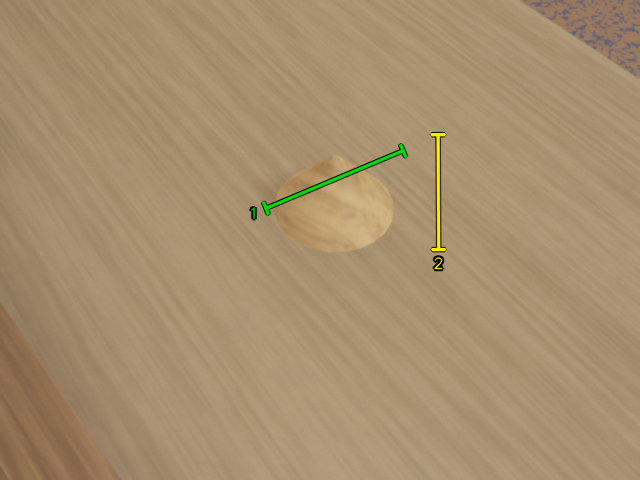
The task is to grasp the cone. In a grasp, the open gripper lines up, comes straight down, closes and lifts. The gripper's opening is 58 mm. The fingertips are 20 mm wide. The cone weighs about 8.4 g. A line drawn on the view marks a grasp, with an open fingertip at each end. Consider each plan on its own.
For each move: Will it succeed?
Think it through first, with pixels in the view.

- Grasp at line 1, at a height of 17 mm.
Open fingertips: (265, 208) and (403, 150)
Way in: clear.
The fingers overlap it by 9 mm from their tips.
They meet a corner or a slope.
That's too steep for friction to hold.
Answer: No.

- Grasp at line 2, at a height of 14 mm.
Open fingertips: (438, 249) and (438, 134)
Way in: clear.
Between the pads: nothing. They close 17 mm to the side of it.
Answer: No.
